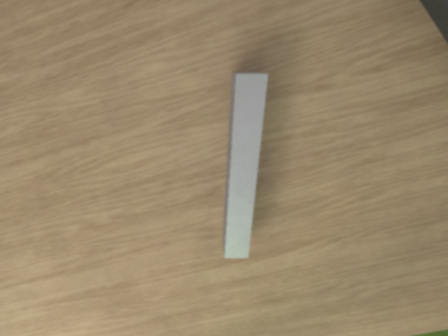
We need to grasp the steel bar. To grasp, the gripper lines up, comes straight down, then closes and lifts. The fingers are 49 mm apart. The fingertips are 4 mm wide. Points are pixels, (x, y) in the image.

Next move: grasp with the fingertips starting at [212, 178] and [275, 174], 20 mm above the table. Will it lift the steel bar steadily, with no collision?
Yes.
